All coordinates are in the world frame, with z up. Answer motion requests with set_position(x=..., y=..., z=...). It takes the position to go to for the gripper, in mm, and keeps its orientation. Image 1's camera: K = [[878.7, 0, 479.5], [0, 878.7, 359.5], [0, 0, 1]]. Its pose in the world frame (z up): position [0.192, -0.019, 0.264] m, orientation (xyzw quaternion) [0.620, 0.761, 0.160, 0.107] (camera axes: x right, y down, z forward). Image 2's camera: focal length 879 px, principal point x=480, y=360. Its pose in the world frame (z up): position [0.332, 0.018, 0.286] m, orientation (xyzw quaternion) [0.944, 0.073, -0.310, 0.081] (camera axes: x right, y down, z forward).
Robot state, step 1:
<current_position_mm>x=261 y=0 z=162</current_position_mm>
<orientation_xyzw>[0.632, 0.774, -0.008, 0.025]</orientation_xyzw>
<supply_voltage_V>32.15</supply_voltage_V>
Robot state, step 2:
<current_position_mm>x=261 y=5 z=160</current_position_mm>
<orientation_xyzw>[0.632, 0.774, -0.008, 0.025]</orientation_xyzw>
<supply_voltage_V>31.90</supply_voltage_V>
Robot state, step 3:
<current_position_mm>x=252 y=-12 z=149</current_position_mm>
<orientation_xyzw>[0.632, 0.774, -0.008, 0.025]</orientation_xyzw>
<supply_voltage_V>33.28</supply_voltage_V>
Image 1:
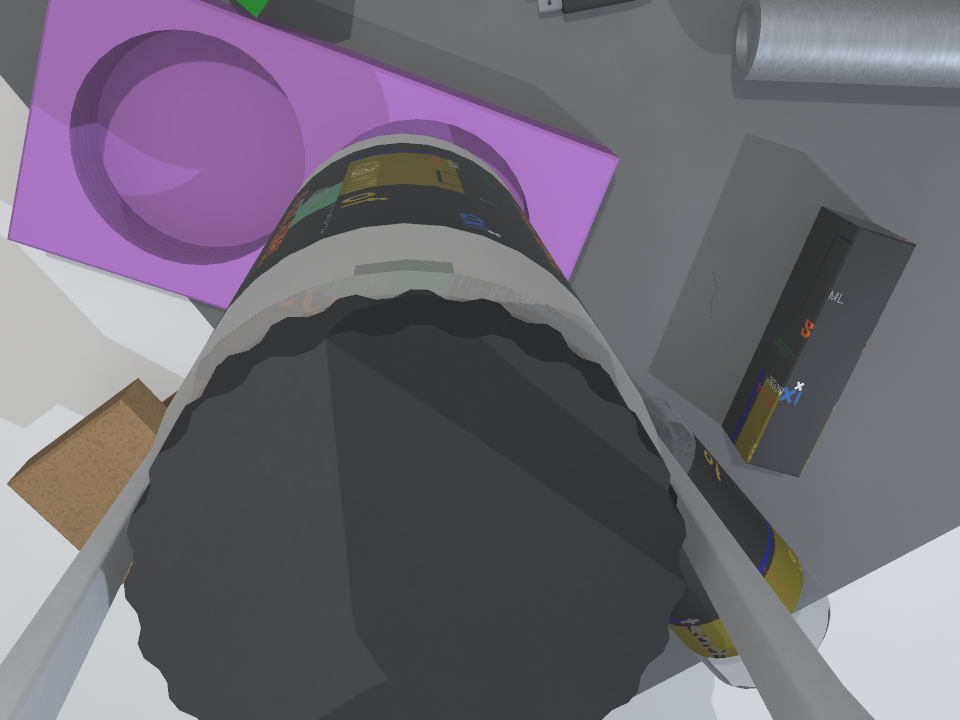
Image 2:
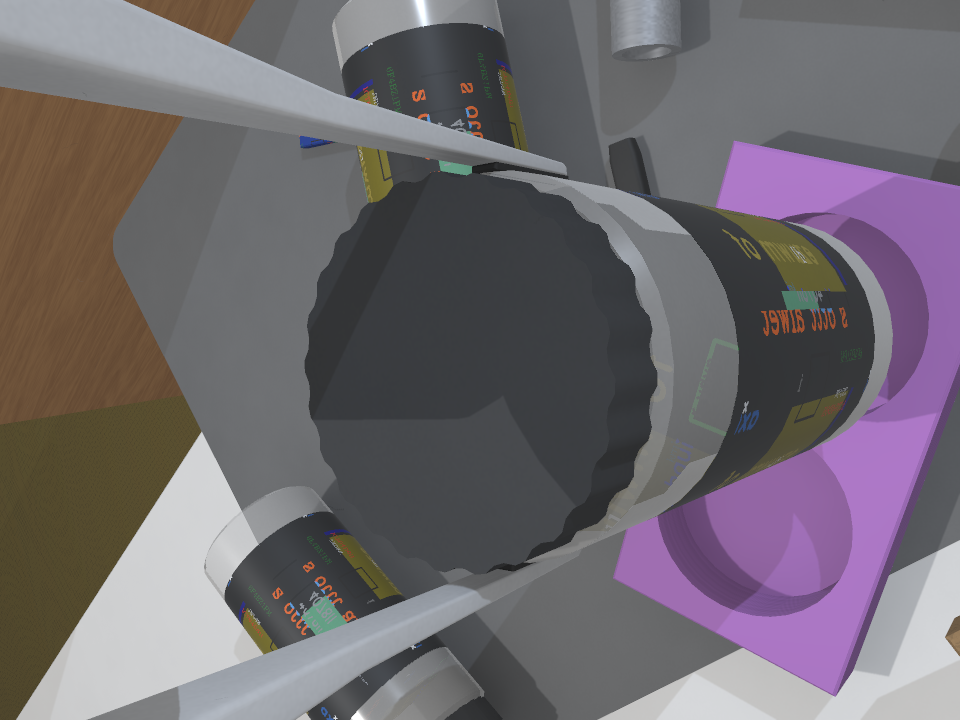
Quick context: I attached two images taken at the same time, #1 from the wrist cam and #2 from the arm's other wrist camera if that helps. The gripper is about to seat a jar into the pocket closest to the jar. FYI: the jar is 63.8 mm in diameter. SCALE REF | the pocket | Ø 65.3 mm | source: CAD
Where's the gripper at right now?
x=252 y=-12 z=149
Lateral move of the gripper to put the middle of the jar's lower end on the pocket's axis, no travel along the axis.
set_position(x=253, y=-9, z=149)
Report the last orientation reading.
[0.632, 0.774, -0.008, 0.025]
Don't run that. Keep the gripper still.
set_position(x=252, y=-12, z=149)
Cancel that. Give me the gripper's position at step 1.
x=261 y=0 z=162
